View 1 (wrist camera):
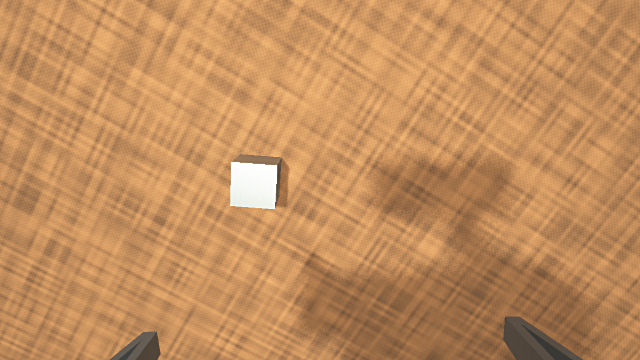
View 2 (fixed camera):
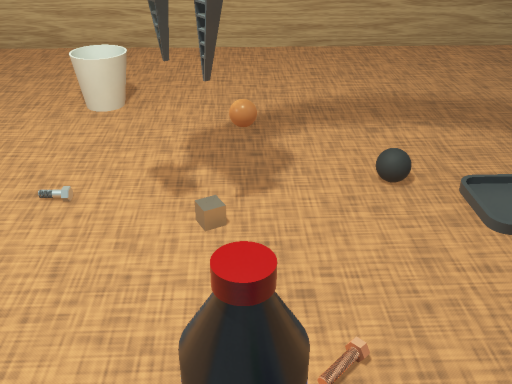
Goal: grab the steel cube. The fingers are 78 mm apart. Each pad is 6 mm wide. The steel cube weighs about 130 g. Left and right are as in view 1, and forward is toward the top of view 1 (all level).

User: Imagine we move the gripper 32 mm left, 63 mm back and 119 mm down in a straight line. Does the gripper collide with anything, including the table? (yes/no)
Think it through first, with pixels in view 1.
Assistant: Path of the gripper's tip: (330, 335) to (266, 301)
Height above the table: 159 mm to 41 mm
Nothing is in the way.
Answer: no
